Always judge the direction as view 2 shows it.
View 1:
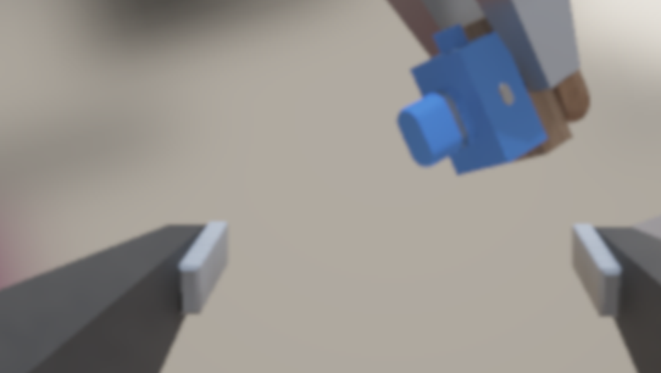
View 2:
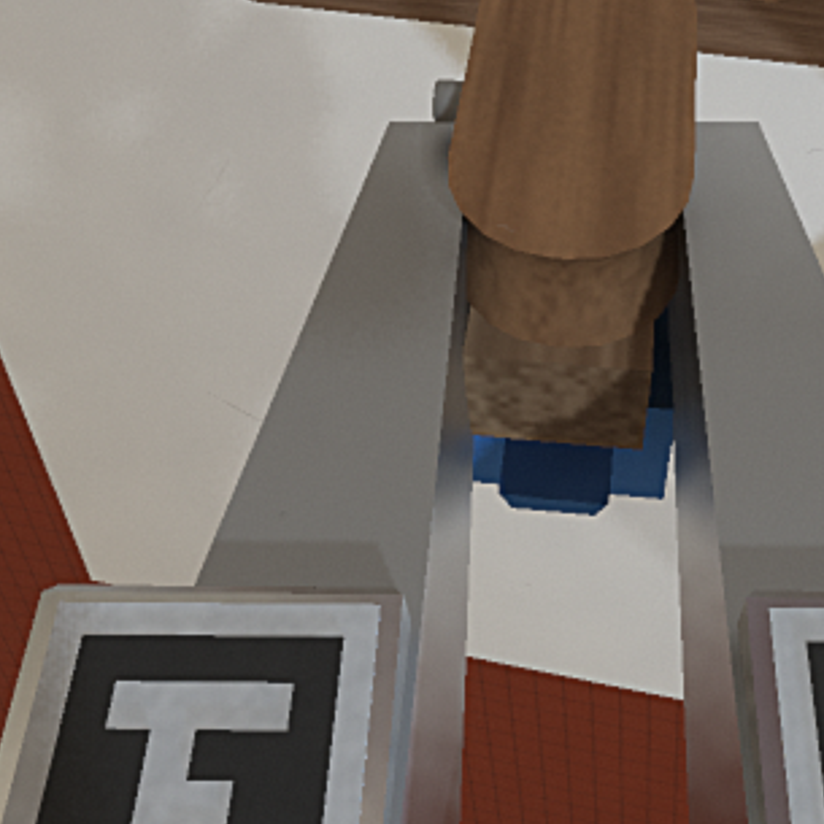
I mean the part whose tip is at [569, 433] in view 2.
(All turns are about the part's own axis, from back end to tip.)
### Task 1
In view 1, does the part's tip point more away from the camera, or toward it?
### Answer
Toward
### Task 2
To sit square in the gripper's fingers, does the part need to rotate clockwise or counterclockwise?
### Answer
Counterclockwise
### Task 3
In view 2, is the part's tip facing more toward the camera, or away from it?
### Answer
Away
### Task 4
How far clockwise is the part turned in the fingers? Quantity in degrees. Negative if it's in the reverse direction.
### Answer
5
